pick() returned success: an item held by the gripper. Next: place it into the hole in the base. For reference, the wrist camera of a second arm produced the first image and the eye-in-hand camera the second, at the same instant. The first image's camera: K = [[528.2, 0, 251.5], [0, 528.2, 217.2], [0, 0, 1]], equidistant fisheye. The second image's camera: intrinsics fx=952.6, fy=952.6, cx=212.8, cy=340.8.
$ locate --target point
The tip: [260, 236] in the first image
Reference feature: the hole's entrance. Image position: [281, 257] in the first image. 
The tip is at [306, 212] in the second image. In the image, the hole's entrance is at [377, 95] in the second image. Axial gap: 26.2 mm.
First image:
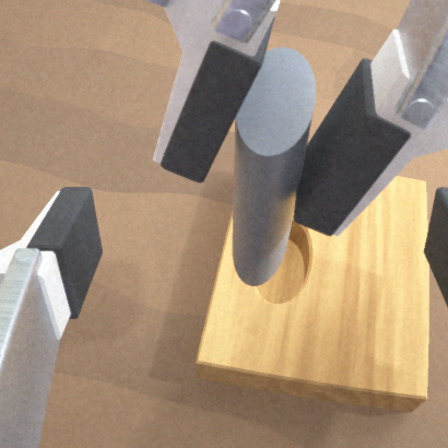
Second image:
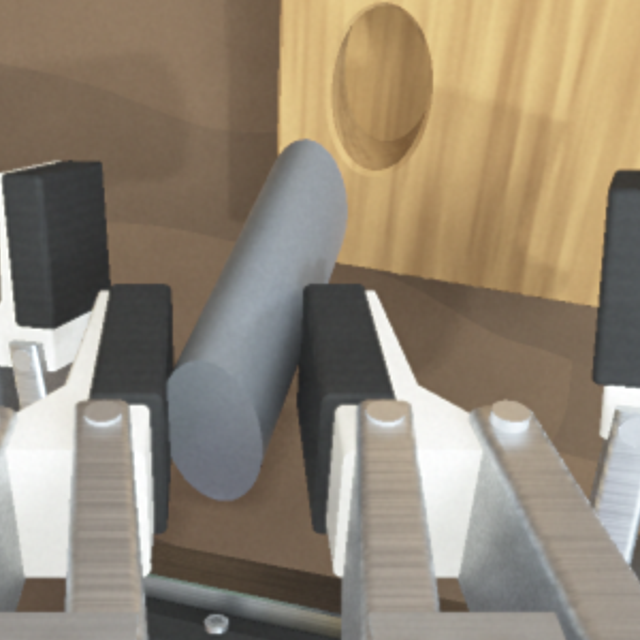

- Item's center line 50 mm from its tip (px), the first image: [275, 111]
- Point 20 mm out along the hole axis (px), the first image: [288, 222]
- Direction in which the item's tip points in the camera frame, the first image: [-0.04, 0.53, 0.85]
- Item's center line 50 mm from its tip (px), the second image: [220, 413]
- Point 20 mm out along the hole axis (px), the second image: [356, 146]
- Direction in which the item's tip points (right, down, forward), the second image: [0.31, -0.68, 0.67]
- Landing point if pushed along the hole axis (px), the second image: [338, 142]
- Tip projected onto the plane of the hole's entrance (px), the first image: [255, 282]

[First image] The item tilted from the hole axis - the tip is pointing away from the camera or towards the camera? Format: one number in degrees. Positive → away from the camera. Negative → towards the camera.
+4

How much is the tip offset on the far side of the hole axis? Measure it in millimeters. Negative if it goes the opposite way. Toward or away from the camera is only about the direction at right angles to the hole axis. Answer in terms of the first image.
-11.0

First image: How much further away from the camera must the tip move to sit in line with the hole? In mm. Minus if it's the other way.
+11.0

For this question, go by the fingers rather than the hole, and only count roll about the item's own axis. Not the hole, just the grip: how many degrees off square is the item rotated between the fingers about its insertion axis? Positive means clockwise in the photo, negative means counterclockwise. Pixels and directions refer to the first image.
-3°
